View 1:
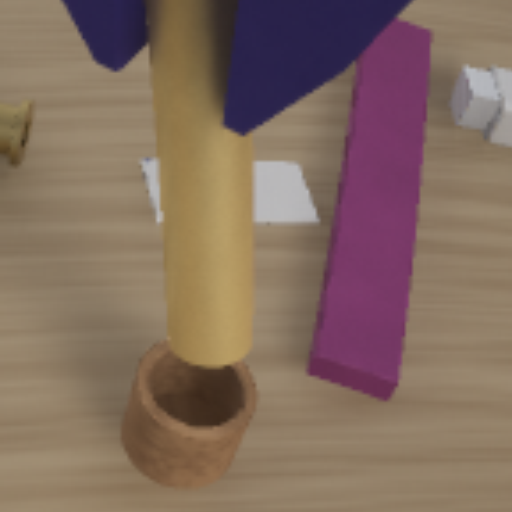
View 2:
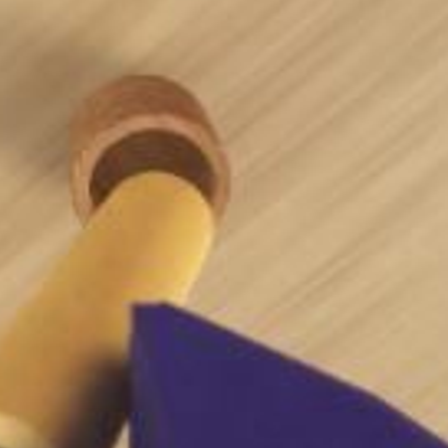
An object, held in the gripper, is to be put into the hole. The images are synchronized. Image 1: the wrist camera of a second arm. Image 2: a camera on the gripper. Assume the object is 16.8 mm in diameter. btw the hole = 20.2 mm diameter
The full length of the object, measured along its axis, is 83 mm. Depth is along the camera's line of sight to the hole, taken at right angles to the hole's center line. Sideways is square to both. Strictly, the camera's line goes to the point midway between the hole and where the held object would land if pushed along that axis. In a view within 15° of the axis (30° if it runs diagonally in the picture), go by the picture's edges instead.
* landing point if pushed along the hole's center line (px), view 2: [150, 188]

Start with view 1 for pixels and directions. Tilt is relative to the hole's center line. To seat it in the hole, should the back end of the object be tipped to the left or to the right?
right
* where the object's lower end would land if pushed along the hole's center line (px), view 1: [197, 384]
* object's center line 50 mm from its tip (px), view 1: [204, 126]
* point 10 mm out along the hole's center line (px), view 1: [207, 356]
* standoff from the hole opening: 13.2 mm
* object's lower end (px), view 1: [210, 346]
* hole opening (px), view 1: [197, 385]
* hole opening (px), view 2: [151, 188]
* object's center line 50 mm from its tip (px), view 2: [76, 355]

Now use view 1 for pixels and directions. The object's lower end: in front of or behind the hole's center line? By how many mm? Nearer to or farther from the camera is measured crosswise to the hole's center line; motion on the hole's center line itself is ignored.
behind, 0.1 mm
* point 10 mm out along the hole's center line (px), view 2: [158, 213]

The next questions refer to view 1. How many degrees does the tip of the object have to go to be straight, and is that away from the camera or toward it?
10°, away from the camera

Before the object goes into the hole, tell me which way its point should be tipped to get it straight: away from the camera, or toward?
Away
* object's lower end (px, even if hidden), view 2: [159, 221]

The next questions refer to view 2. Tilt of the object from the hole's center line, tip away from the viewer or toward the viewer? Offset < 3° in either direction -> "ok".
away
